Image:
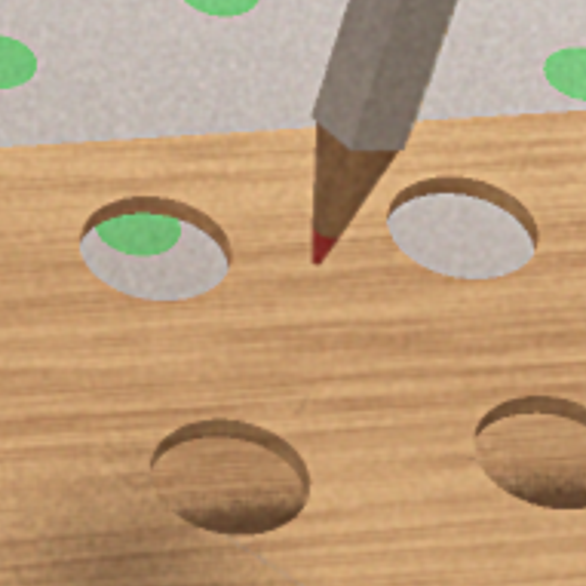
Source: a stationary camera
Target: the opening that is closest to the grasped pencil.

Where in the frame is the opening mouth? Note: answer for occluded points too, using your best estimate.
(230, 476)
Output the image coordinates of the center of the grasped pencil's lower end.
(316, 261)
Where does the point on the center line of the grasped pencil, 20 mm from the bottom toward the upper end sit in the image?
(375, 85)
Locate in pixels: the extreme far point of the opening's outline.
(241, 421)
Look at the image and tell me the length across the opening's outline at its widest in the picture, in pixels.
162 px
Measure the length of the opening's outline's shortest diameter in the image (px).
113 px
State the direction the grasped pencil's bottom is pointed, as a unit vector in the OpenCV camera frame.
[-0.16, 0.73, 0.67]
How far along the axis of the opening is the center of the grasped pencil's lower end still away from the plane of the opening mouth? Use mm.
26.8 mm
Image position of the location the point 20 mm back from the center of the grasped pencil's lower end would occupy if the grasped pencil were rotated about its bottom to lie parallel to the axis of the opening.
(351, 86)
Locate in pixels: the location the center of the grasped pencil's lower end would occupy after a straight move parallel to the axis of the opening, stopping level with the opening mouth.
(273, 477)
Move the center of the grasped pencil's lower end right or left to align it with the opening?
Left
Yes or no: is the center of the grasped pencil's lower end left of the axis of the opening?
No
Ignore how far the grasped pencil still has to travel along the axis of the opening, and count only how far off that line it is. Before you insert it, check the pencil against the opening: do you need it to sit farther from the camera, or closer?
Closer
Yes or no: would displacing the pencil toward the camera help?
Yes
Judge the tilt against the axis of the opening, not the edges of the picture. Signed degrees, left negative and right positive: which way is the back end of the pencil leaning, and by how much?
+5°
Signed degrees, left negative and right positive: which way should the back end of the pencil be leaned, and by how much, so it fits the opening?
-5°
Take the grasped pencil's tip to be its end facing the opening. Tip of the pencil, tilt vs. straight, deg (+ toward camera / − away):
2°
